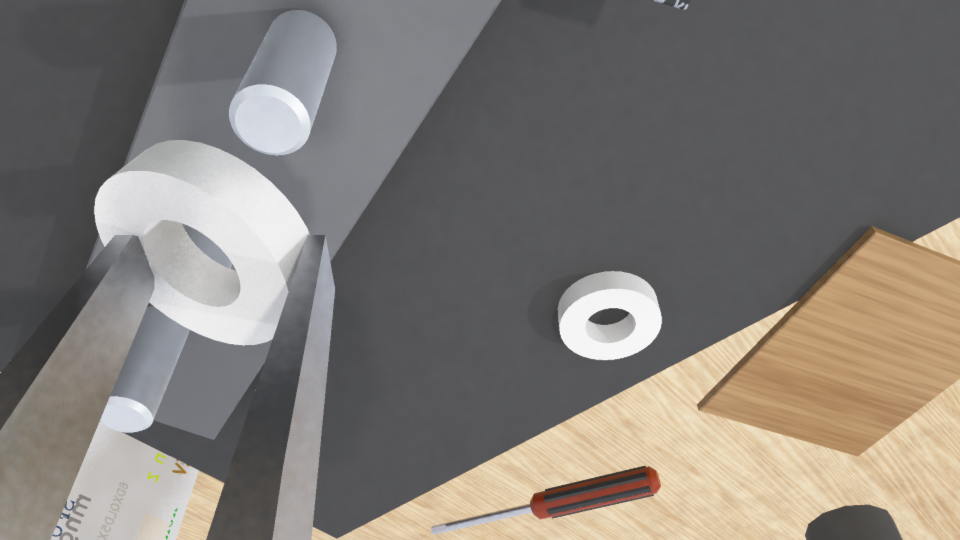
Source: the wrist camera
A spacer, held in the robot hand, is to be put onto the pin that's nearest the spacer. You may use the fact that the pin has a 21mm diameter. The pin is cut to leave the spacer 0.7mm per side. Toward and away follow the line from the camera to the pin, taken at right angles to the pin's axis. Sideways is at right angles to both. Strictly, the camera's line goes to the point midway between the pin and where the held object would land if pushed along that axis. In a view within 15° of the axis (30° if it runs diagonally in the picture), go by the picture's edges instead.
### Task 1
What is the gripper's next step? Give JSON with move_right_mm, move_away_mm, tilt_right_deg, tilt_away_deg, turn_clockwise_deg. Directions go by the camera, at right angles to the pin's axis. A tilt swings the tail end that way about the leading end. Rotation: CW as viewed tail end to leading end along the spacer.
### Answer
{"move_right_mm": -0.2, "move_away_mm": 0.3, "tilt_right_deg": 17, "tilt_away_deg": -10, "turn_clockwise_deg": 0}
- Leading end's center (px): (224, 231)
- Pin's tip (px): (268, 125)
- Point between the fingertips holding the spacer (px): (230, 257)
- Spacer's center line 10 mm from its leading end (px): (196, 260)
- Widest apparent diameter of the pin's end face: 69 px
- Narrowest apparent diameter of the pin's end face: 54 px
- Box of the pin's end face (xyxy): [234, 95, 301, 152]
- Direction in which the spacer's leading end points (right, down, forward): [0.34, -0.62, 0.70]
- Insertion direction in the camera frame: [0.00, -0.66, 0.75]
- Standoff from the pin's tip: 44.6 mm
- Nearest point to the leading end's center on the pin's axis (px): (223, 232)
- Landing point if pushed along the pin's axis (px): (269, 124)
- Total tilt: 20°
